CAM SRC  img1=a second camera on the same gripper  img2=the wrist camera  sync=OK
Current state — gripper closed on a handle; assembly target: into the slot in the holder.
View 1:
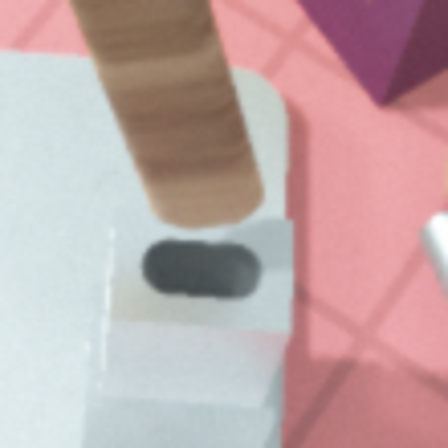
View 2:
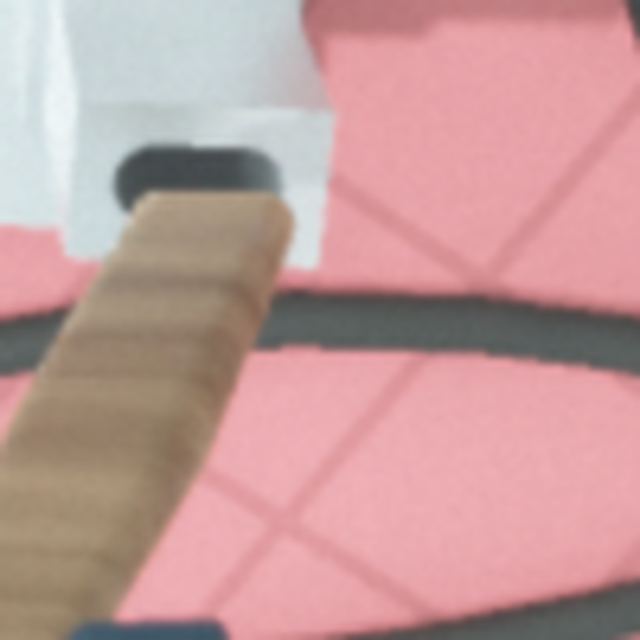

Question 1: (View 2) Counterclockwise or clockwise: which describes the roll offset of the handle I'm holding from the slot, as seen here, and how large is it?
Counterclockwise, 6°.

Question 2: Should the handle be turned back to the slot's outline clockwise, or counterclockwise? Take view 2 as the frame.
clockwise

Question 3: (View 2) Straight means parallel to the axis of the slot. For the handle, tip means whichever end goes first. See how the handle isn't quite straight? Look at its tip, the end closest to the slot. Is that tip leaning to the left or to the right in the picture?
Right

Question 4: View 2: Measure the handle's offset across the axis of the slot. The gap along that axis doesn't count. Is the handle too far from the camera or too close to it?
Too close to the camera, by 2.4 mm.

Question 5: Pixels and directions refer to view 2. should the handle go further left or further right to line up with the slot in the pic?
further left

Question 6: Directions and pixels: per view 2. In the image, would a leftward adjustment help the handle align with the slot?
Yes

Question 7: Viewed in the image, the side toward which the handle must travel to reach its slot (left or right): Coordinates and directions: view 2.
Left

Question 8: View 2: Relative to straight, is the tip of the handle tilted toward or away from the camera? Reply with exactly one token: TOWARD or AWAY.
AWAY

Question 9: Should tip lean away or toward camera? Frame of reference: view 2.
toward
